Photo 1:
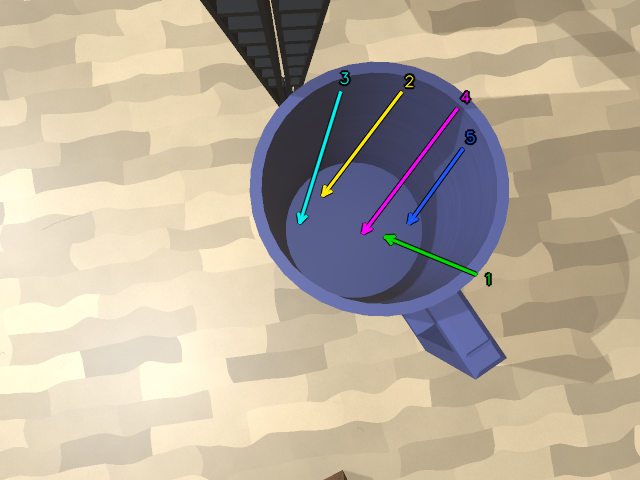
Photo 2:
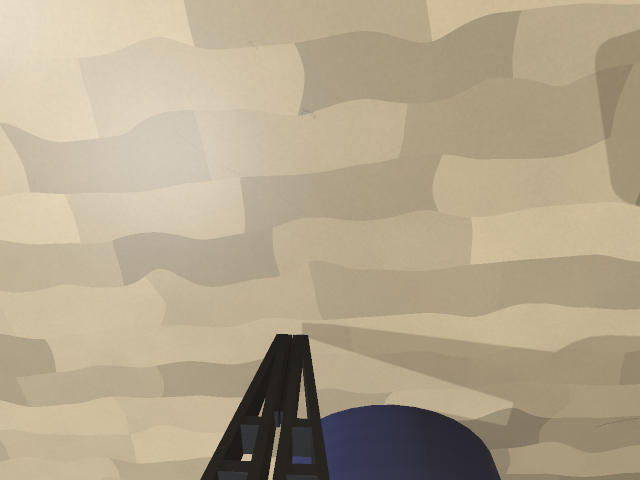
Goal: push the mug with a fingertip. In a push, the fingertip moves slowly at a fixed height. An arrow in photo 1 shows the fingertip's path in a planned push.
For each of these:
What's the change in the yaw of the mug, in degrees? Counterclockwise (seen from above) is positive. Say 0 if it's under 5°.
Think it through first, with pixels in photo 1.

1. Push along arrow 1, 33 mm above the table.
Center of mass: (369, 228)
Path: (475, 274) to (385, 237)
Looking along the push, its line passes 1 mm right of the center of mass.
That leaves almost no lever to turn it.
Answer: 0
